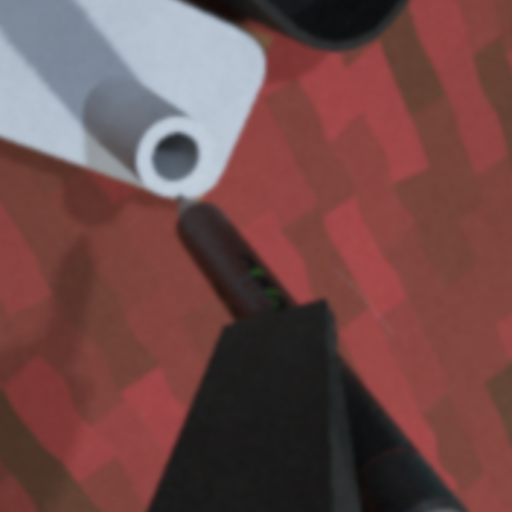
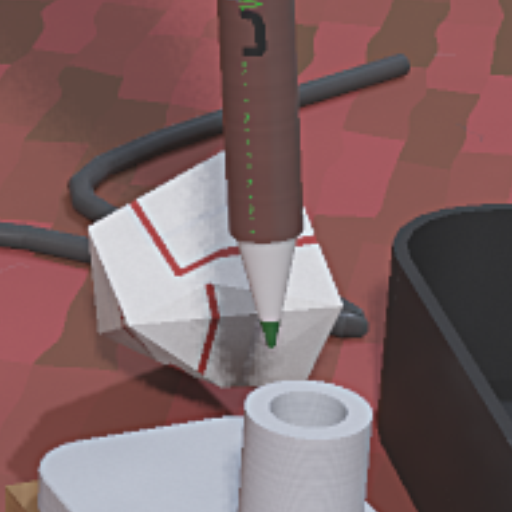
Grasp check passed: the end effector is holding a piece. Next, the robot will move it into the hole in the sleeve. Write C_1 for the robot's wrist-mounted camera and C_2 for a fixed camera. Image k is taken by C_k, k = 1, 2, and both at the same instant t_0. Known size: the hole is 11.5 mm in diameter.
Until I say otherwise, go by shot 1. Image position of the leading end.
[178, 196]
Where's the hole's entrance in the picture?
[175, 156]
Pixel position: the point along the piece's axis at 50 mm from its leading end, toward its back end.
[248, 289]
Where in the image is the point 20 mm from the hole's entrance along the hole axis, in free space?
[210, 183]
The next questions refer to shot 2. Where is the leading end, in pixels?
[271, 346]
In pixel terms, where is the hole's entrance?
[308, 409]
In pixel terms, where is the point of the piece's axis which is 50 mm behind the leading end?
[256, 22]
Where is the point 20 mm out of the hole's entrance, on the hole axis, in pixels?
[317, 288]
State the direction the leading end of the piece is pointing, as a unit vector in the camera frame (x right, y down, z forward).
[0.12, 0.94, 0.33]
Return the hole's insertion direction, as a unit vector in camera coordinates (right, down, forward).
[0.03, 0.91, 0.41]
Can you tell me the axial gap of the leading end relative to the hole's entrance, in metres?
0.0110 m
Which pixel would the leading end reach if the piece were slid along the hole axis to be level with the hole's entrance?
[266, 412]
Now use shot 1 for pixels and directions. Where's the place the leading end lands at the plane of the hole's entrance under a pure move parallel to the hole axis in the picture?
[161, 181]
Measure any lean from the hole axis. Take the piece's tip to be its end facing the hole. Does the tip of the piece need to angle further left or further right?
Further left
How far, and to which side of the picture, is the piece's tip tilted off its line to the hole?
7° to the right
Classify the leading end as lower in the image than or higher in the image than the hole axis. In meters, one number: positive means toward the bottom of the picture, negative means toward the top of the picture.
0.0051
